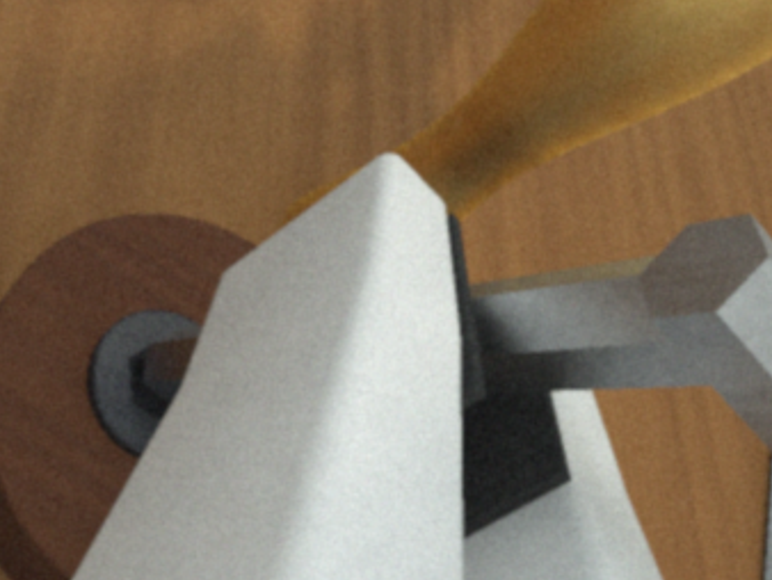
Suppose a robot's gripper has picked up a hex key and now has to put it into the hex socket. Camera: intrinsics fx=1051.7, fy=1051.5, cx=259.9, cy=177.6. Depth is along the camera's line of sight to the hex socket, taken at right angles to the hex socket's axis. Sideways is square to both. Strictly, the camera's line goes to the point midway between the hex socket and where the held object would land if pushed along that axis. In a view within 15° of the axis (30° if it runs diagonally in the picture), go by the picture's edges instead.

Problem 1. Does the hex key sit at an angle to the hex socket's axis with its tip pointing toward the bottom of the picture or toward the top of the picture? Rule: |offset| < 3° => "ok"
Up
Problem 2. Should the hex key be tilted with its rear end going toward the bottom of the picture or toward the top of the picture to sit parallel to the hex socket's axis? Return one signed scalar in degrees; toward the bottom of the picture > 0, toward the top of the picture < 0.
-15
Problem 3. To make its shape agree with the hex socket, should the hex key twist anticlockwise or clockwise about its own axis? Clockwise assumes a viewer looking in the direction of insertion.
Anticlockwise
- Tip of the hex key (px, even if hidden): (171, 367)
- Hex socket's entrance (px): (167, 381)
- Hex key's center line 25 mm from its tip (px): (277, 357)
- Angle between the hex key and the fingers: 55°
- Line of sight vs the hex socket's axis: 31°
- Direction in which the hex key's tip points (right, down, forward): [-0.55, 0.19, 0.82]
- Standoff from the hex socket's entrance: 0.002 m
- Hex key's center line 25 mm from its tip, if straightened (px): (262, 294)
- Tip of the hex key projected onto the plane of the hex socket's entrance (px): (164, 373)
